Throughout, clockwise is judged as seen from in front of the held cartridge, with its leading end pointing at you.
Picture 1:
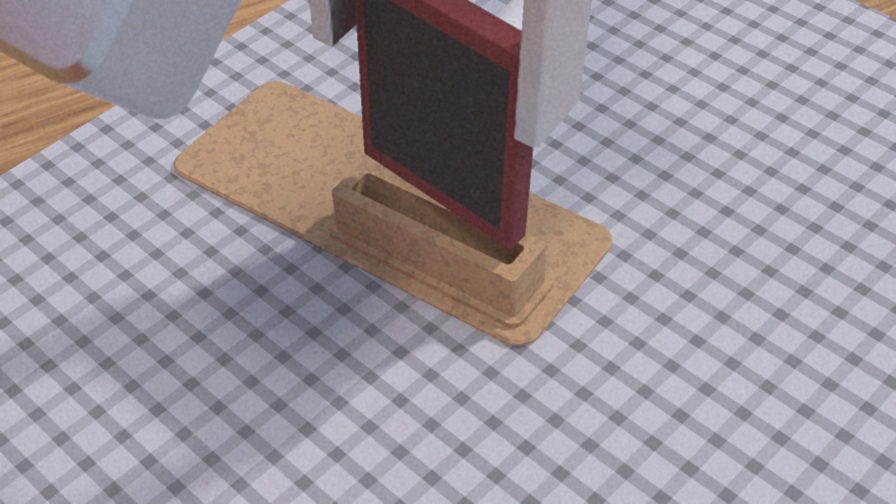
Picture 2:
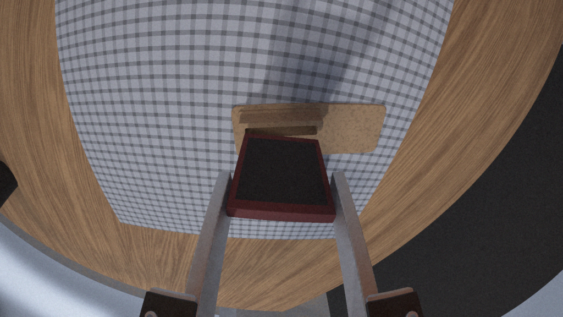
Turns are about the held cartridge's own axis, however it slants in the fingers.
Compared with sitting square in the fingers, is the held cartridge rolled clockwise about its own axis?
no
